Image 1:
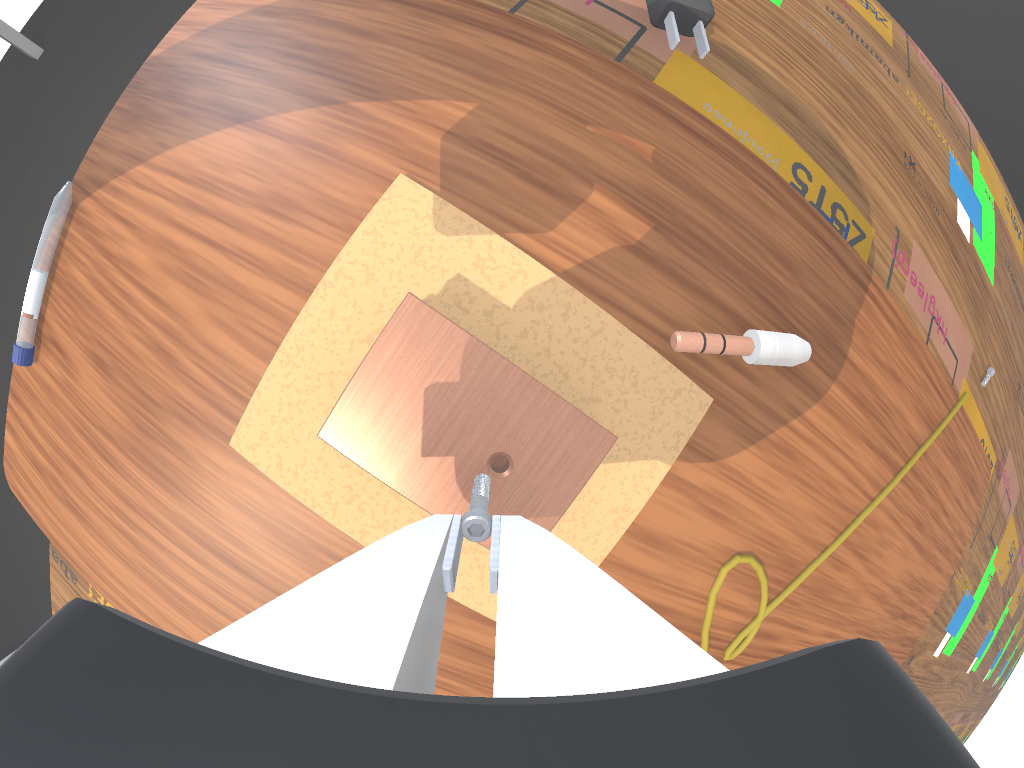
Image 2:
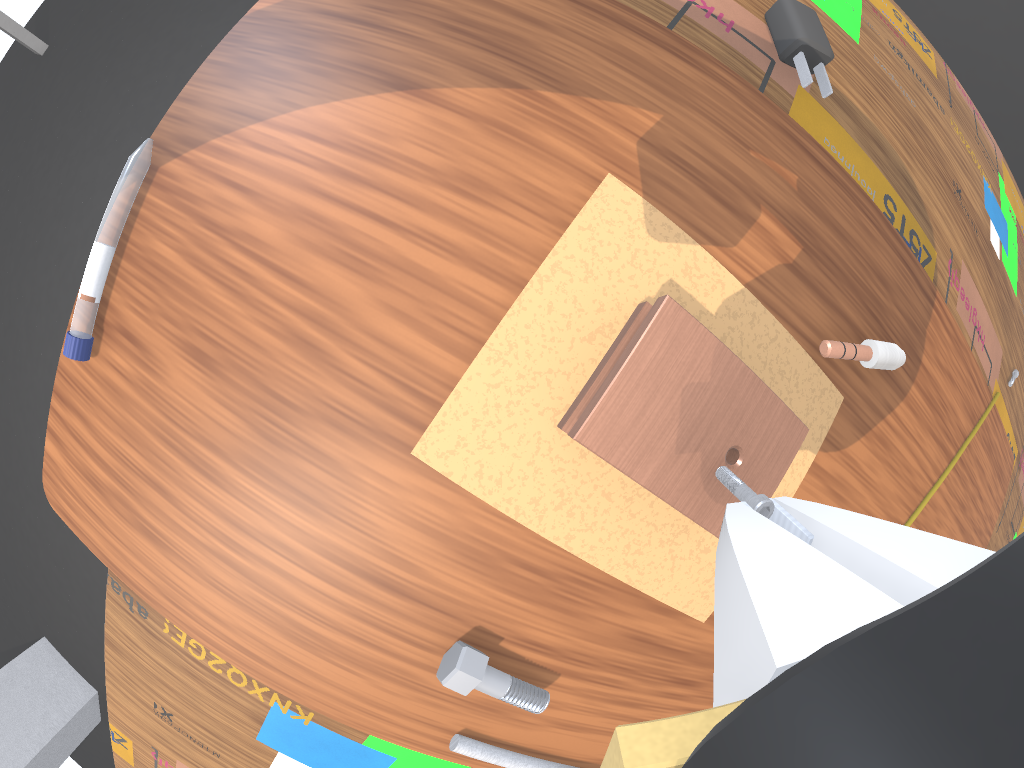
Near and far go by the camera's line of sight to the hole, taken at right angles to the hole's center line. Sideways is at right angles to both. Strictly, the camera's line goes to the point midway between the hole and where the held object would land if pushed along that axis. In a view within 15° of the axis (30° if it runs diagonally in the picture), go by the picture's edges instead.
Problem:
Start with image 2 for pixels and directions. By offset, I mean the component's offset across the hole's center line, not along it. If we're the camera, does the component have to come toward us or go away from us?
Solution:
away from us
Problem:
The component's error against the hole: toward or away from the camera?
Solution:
Toward
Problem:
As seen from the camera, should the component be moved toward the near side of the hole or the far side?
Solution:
far
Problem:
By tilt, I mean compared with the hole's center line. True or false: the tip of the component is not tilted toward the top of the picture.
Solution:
False
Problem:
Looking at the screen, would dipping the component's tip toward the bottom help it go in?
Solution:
Yes
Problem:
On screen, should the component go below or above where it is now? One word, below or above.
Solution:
above
